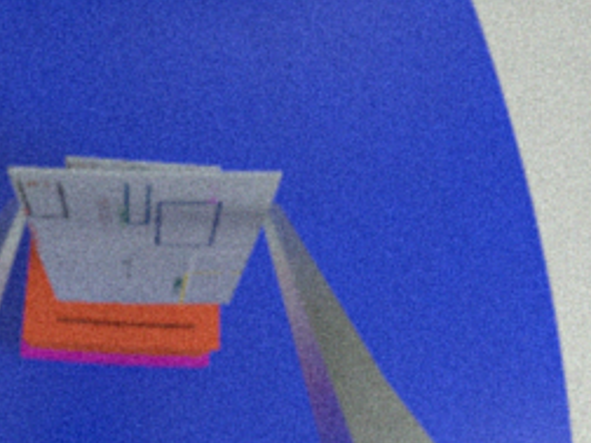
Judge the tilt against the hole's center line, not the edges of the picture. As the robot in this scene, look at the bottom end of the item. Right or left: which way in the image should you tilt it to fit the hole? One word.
left
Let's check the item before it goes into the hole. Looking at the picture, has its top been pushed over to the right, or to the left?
Left
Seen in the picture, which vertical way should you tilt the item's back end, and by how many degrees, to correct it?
Down, 8°
